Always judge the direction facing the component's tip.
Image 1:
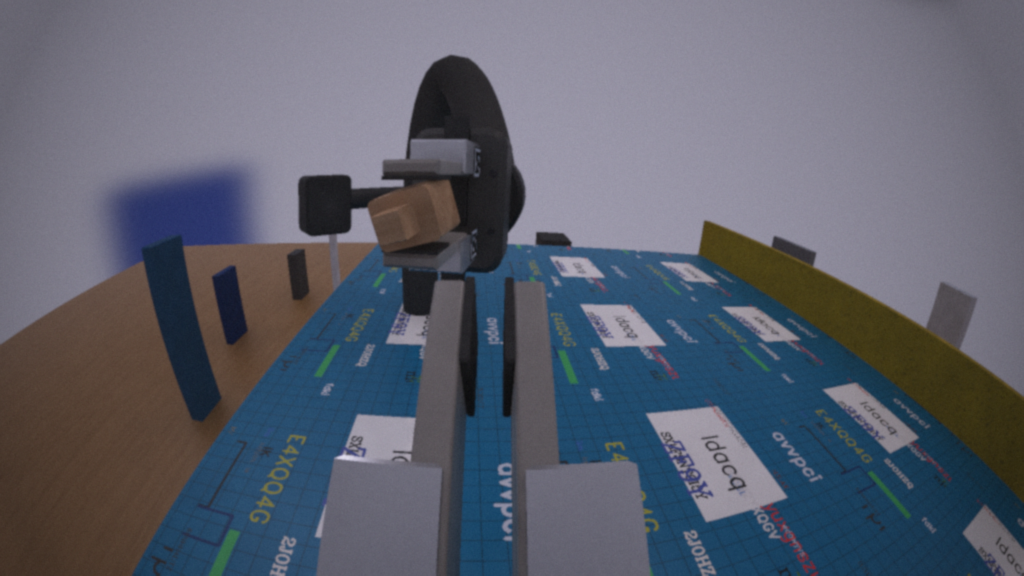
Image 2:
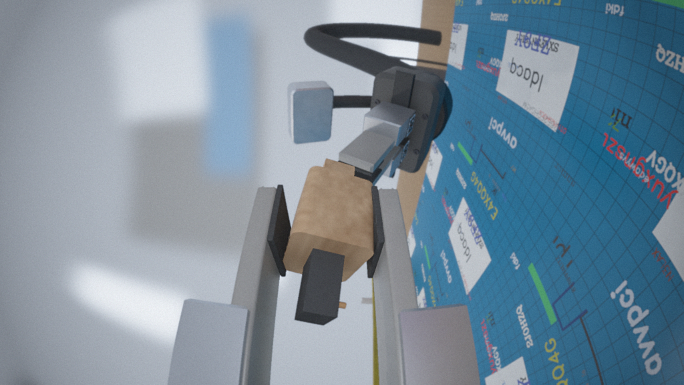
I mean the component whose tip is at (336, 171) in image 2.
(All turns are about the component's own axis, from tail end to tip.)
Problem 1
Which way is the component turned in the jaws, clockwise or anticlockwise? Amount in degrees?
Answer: anticlockwise, 16°
